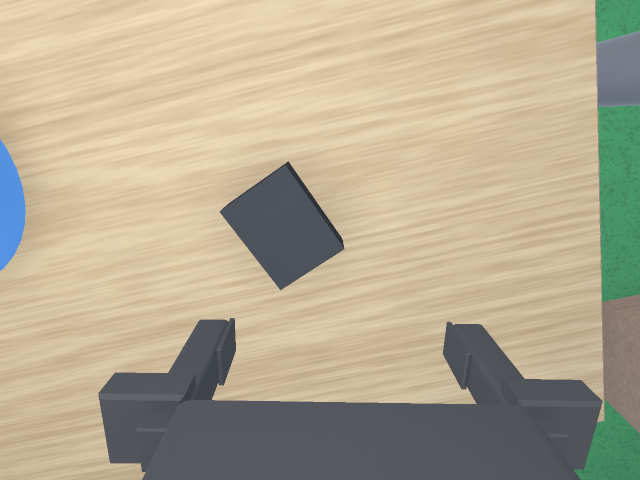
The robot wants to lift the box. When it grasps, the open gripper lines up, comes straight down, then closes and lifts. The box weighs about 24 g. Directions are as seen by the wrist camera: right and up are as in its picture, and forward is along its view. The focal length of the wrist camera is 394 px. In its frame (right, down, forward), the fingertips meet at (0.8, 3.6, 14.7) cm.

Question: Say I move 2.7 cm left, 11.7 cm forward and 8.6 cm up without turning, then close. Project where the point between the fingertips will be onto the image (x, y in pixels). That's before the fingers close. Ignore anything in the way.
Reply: (290, 165)

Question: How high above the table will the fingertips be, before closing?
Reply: 1.9 cm

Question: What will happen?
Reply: It slips out as the fingers close.
